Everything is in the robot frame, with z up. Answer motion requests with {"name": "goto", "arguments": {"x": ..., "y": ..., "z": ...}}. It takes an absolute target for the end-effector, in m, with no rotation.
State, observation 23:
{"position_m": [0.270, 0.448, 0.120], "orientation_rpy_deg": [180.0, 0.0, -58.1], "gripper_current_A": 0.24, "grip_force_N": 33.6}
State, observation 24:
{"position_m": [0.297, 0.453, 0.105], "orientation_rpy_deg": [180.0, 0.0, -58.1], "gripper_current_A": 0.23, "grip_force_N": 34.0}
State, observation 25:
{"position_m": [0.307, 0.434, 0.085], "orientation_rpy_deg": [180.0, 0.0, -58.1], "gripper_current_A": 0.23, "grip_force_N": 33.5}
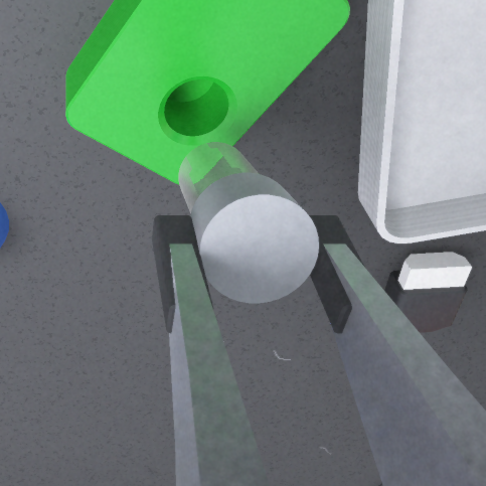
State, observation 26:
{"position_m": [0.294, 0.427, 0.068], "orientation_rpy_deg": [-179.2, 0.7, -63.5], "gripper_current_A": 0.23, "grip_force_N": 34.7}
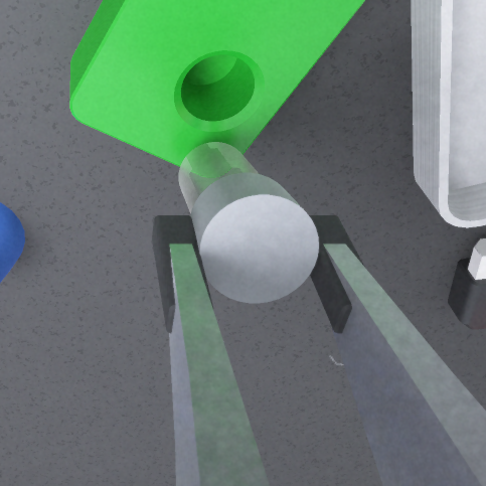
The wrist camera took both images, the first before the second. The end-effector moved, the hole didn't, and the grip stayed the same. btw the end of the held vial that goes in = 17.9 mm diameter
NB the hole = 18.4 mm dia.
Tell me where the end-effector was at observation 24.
[0.297, 0.453, 0.105]
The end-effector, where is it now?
[0.294, 0.427, 0.068]
